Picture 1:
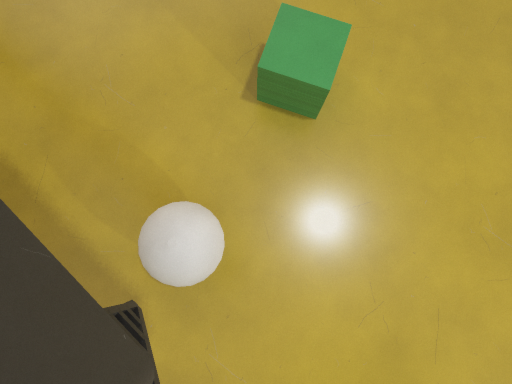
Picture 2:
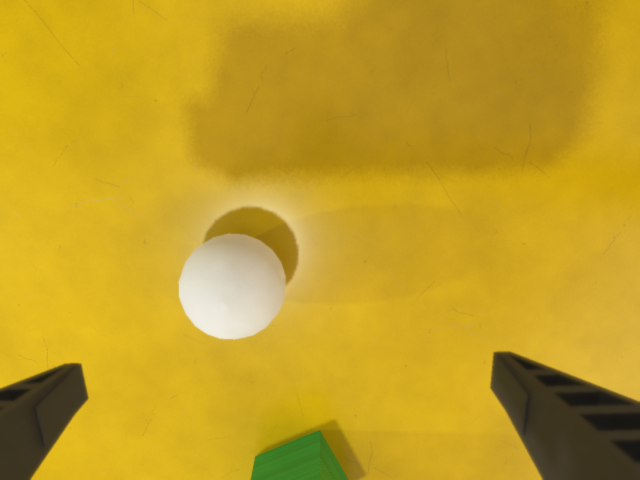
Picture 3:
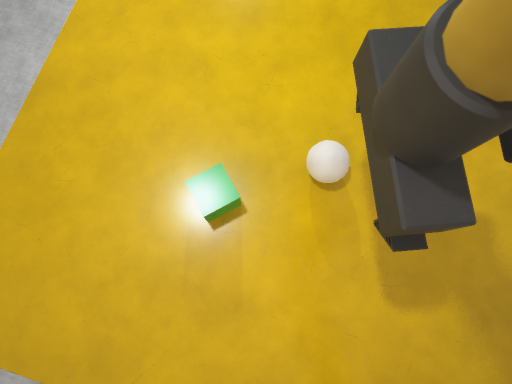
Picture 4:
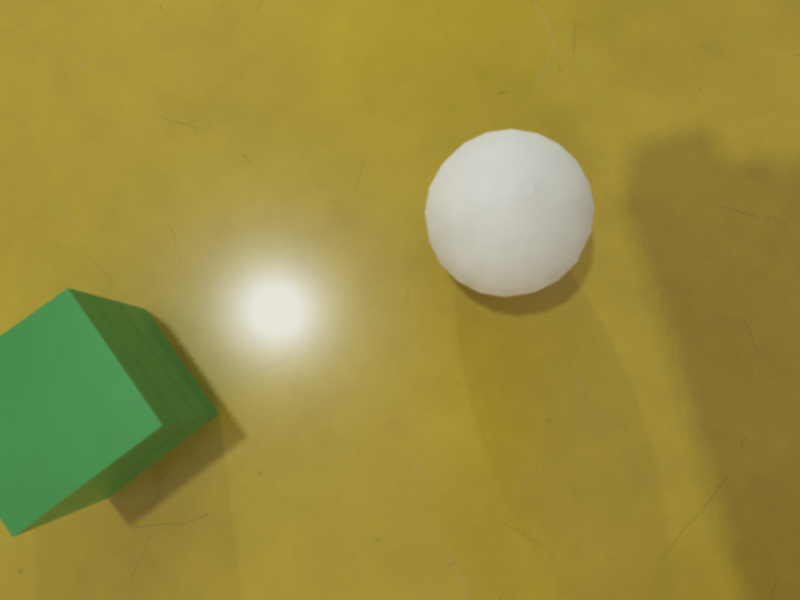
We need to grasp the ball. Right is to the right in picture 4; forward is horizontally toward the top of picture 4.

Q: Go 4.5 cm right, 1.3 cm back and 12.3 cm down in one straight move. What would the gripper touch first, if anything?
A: Nothing
